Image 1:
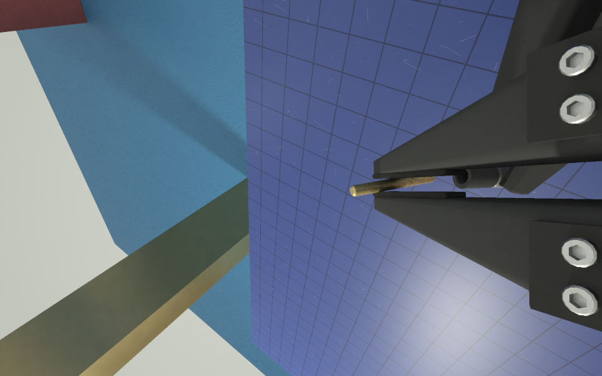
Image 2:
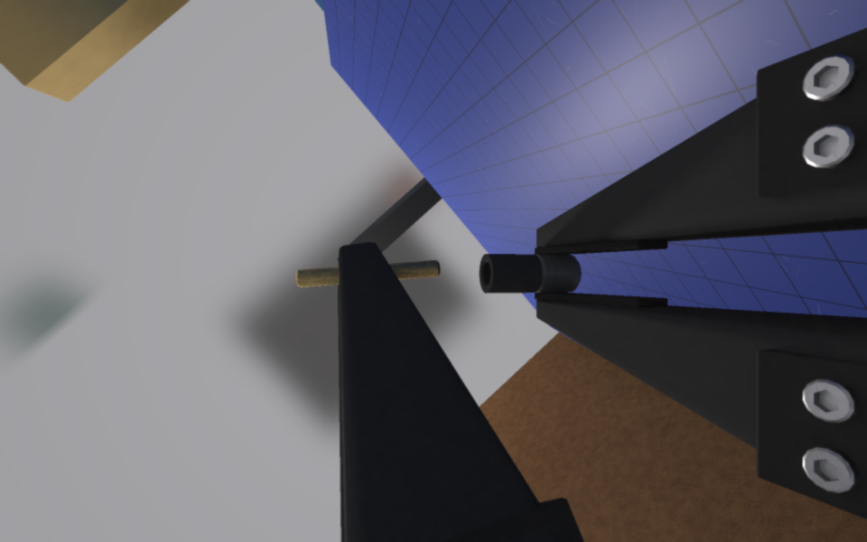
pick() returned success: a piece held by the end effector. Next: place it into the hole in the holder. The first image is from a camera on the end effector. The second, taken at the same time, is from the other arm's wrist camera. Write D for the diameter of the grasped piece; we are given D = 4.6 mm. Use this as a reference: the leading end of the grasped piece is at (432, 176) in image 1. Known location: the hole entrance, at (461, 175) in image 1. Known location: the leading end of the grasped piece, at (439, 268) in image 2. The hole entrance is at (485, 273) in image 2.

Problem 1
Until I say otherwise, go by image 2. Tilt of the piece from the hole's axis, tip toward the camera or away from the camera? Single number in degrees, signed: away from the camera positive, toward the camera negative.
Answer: -7
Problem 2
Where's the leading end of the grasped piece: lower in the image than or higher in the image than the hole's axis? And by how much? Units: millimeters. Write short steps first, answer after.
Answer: Tip at (439, 268), hole at (485, 273)
Gap along the axis ≈ 13.1 mm
Pushed straight in, it lands at (484, 268)
Its miss has a component of 5.2 px up in the image
Scale that way ≈ 3.57 px/mm
Offset = 5.2 / 3.57 = 1.5 mm
Answer: higher, 1.5 mm
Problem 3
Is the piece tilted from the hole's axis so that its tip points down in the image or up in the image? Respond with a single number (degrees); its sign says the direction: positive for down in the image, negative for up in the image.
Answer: -4
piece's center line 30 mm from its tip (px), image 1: (369, 187)
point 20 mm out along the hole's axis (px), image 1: (421, 176)
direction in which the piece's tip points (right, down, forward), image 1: [0.96, -0.16, 0.24]
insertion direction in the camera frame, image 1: [0.97, -0.02, 0.24]
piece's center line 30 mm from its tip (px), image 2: (328, 276)
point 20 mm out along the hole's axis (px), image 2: (415, 273)
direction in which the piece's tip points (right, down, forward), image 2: [0.99, -0.07, 0.12]
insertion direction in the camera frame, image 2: [0.97, 0.00, 0.24]
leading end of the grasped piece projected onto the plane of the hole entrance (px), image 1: (458, 176)
